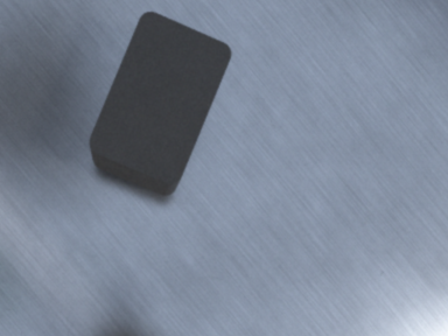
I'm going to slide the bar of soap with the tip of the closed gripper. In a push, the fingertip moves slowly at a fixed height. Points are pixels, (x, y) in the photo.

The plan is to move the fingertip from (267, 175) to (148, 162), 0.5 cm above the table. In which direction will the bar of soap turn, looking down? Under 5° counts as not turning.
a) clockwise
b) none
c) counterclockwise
a
